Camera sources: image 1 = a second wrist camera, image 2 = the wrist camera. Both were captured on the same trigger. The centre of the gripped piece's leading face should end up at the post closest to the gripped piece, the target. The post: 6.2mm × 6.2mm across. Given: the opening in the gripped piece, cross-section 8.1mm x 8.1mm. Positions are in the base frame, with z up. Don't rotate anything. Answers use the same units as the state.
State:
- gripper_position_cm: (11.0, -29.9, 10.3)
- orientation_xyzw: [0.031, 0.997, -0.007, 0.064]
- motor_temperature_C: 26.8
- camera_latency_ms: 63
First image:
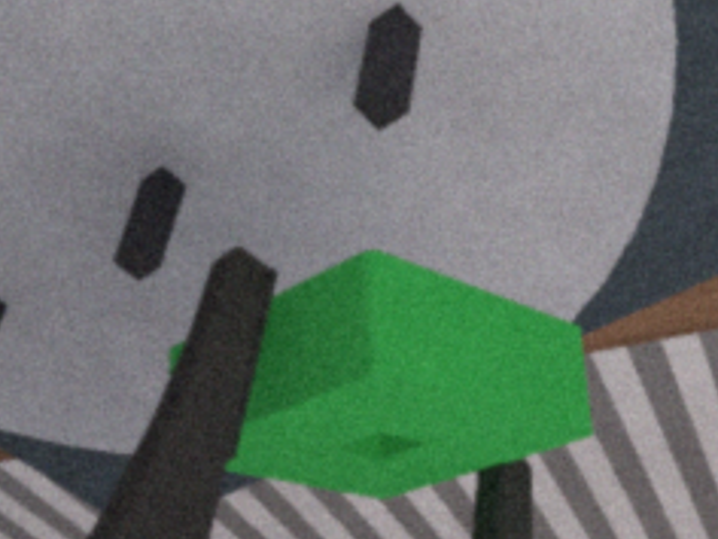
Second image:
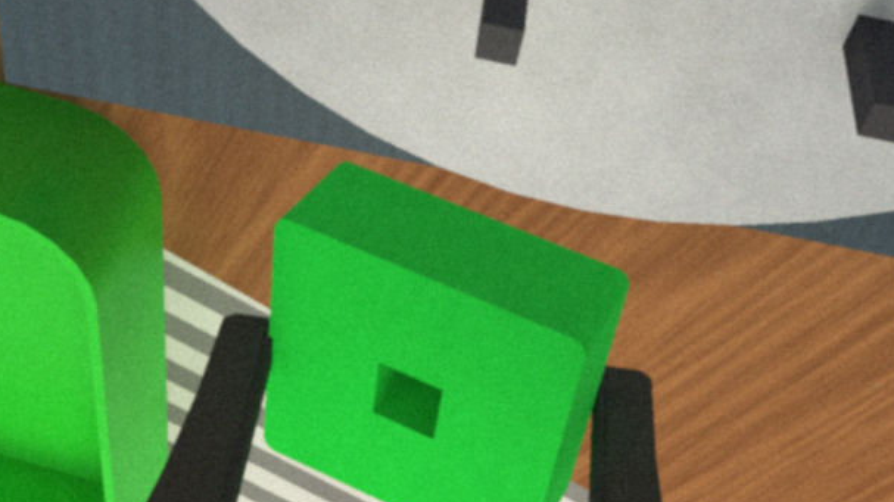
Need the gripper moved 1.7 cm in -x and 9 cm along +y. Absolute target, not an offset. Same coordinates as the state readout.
(9.3, -20.9, 10.3)
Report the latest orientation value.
[0.031, 0.997, -0.007, 0.064]
